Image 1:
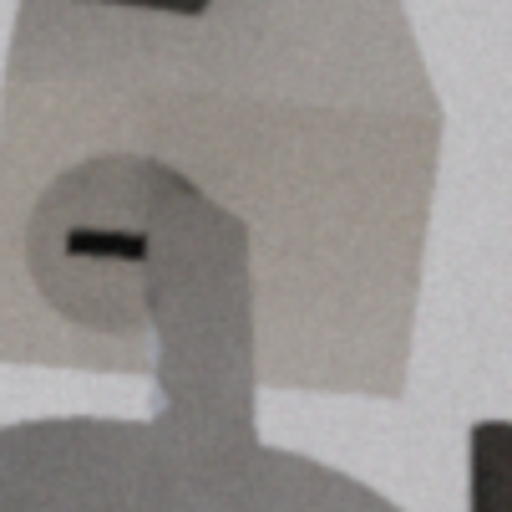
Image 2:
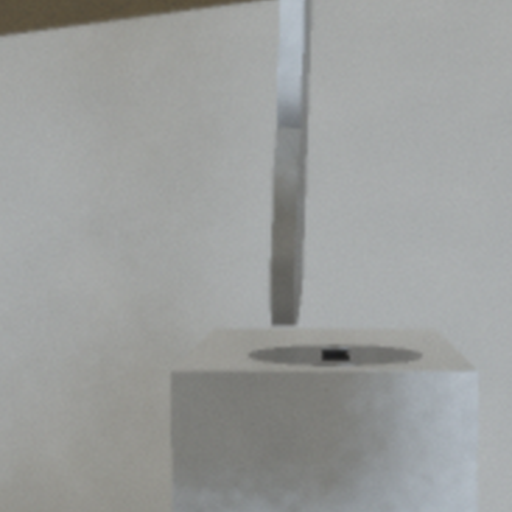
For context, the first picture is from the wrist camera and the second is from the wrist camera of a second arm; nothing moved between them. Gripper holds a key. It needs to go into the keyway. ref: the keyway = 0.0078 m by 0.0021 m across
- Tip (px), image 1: [189, 208]
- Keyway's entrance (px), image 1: [122, 245]
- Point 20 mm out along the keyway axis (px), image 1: [116, 380]
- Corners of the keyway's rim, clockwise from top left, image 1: [67, 226], [179, 236], [176, 264], [65, 254]
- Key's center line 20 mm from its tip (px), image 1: [187, 350]
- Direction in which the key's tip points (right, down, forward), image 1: [0.01, -0.33, 0.94]
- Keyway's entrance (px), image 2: [335, 355]
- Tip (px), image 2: [284, 324]
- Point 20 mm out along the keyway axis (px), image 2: [335, 93]
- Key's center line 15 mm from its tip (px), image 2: [290, 137]
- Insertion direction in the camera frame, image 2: [0.00, 1.00, 0.09]
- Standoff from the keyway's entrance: 2.0 mm
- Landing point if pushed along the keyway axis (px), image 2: [284, 348]
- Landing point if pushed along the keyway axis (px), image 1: [188, 196]
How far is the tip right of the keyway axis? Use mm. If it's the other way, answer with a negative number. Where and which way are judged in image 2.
-4.0
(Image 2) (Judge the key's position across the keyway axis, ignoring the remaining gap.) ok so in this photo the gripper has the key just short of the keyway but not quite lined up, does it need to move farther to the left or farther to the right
farther to the right
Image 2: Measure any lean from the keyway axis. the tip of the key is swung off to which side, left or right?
left
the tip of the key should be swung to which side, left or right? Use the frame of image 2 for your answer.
right
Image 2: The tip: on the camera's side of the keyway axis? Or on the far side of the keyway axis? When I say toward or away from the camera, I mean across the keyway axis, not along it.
Far side
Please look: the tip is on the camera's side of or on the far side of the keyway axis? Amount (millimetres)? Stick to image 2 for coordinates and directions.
4.3 mm to the far side
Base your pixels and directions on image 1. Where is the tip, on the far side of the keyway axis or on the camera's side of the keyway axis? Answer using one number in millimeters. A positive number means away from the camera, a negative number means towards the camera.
-3.6
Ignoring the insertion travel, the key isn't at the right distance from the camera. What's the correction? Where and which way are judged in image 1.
Move it farther from the camera.
